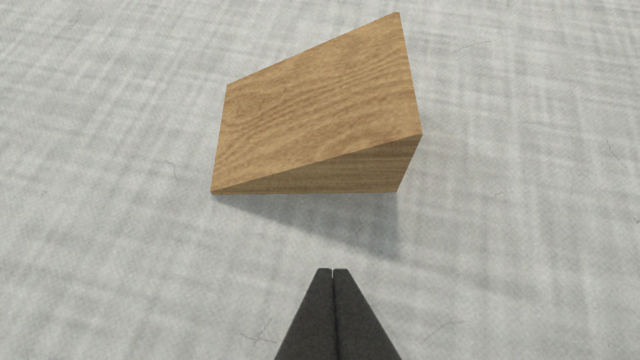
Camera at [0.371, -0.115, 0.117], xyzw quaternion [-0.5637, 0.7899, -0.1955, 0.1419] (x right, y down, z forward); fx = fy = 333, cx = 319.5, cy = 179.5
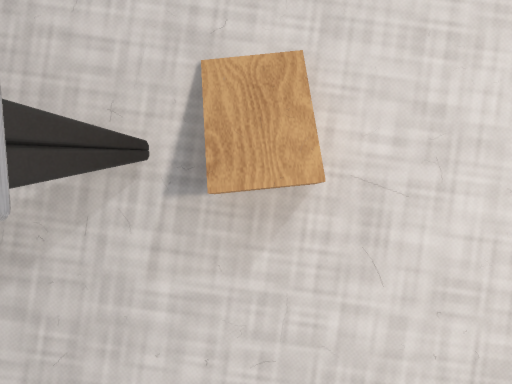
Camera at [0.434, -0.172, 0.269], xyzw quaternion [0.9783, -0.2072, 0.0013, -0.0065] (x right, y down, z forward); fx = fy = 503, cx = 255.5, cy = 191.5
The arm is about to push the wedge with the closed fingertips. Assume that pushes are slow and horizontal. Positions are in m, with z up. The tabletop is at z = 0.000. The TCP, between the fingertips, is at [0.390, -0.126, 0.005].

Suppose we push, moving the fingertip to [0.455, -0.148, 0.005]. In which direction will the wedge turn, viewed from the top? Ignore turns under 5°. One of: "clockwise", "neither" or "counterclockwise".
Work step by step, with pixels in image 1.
The push goes from [332, 281] to [328, 115].
In image 1, it goes mostly up.
The center of mass is at [329, 116]. Projected to the push's height, it's at [329, 128].
The push's line passes through the center of mass.
Pushing up, through the center of mass, slides it with almost no turn.
Answer: neither
